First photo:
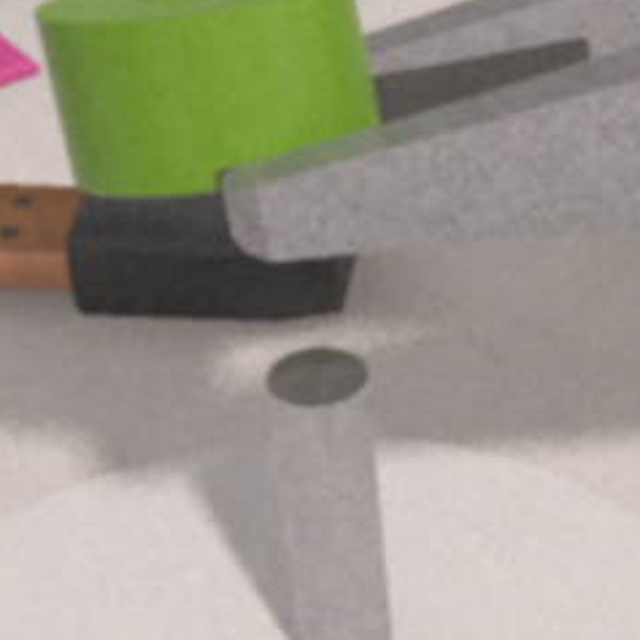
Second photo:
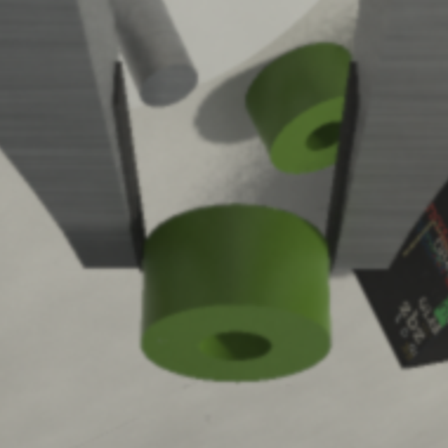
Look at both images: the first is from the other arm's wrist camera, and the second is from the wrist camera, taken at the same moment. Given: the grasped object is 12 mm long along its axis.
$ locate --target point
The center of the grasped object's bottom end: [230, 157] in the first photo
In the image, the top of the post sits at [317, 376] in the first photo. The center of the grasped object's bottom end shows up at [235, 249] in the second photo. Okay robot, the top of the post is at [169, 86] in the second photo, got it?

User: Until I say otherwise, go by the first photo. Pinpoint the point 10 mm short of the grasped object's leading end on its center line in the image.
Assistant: [201, 22]

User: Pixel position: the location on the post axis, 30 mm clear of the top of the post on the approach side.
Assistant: [280, 47]

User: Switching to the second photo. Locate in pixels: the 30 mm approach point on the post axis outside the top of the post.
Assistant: [262, 292]

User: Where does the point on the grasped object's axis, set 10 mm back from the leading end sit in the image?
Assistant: [235, 327]

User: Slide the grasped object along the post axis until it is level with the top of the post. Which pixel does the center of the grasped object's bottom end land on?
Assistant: [172, 107]

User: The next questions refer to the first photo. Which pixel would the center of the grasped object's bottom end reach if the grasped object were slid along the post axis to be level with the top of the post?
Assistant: [260, 390]

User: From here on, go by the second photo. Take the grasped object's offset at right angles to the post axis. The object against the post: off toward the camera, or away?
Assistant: away

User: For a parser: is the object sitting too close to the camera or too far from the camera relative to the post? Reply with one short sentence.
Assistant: It is too far from the camera.

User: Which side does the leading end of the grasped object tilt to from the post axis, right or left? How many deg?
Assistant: 21.1° right

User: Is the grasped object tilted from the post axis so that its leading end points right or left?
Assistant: right

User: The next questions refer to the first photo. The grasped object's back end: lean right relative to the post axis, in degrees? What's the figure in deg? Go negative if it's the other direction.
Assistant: -4.7
